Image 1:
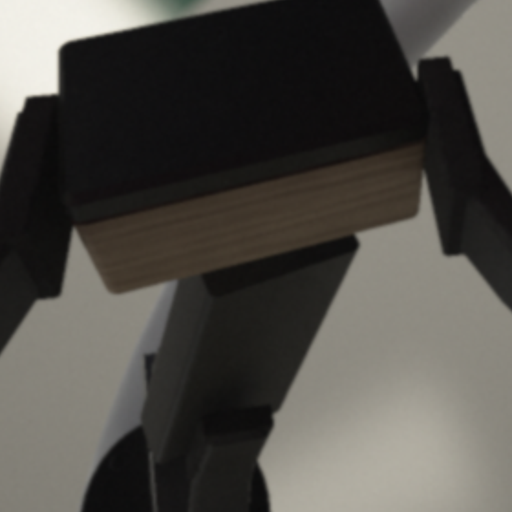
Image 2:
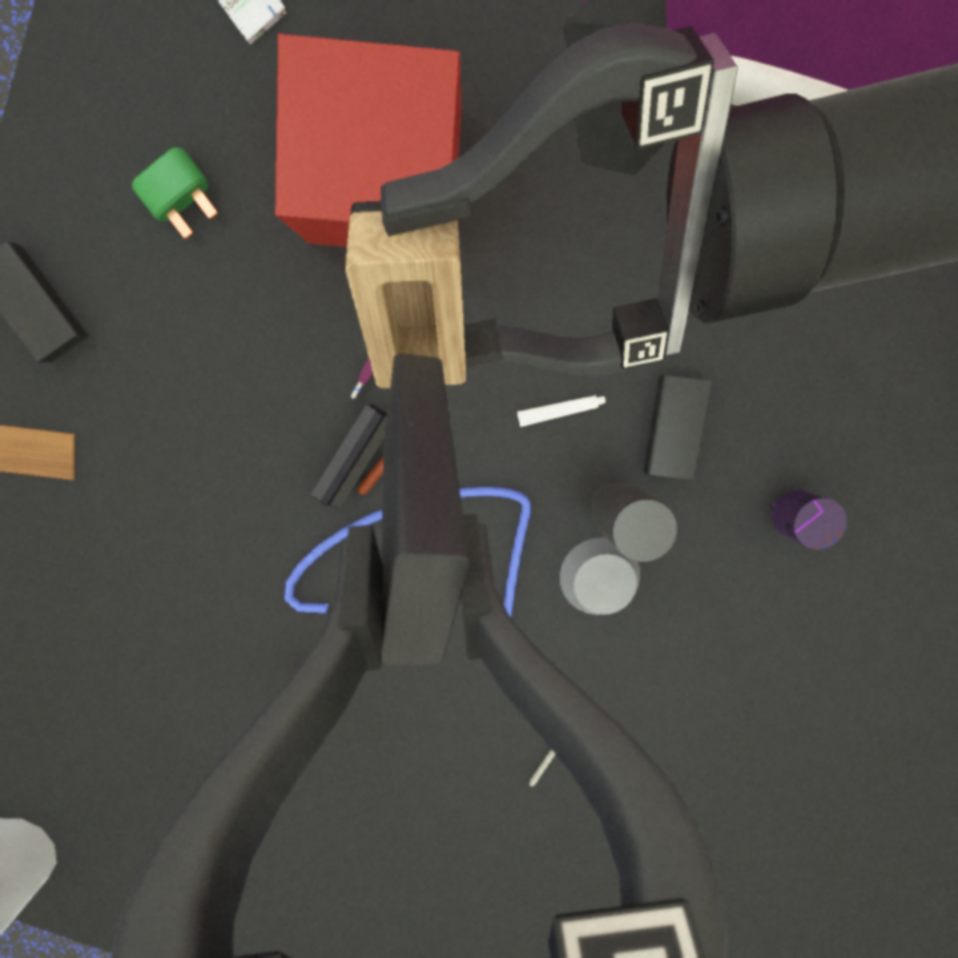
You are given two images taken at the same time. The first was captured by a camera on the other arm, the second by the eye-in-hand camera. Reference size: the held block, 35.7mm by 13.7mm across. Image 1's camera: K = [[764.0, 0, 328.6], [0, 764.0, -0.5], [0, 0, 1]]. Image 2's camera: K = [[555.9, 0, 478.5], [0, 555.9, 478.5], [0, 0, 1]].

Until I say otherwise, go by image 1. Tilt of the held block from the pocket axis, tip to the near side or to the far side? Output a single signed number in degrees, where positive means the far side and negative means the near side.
5

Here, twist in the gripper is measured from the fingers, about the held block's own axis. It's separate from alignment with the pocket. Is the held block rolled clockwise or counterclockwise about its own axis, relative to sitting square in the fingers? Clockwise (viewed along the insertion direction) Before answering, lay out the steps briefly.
Across its tip, its midline runs from [197, 268] to [348, 221]
Square in the fingers, that would run from [191, 249] to [355, 238]
So it's rolled about 14° clockwise
Answer: Clockwise

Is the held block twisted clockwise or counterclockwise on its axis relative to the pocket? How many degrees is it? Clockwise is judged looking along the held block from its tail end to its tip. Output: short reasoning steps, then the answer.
Across its tip, its midline runs from [197, 268] to [348, 221]
Matched to the pocket, that would run from [191, 250] to [355, 237]
So it's rolled about 14° clockwise
Answer: 14 deg clockwise

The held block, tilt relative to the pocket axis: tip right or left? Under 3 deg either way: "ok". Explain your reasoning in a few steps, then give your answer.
Tip at [277, 243]
50 mm back along its center line: [229, 366]
If it were straight, that would be at [291, 339]
The difference has a component of 65.0 px left
At about 4.08 px/mm, that's 65.0 / 4.08 = 15.9 mm
Its tail end leans asin(15.9 / 50) = 19° that way, so its tip points right
Answer: Right

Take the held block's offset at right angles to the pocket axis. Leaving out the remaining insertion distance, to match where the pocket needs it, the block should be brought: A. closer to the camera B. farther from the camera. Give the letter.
A

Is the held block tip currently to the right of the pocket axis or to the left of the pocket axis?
Right

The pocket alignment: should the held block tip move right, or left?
Left
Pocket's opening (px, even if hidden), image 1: [252, 176]
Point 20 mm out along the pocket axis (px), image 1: [262, 232]
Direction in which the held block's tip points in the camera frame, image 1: [0.27, -0.78, -0.56]
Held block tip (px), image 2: [411, 408]
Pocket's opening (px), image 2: [413, 332]
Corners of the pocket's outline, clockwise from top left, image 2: [380, 287], [431, 285], [440, 369], [398, 372]
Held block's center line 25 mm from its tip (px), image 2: [413, 462]
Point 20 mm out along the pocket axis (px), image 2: [413, 382]
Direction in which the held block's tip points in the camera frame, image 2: [-0.12, -0.66, 0.75]
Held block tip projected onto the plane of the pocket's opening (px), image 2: [411, 338]
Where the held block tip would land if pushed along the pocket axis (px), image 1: [265, 169]
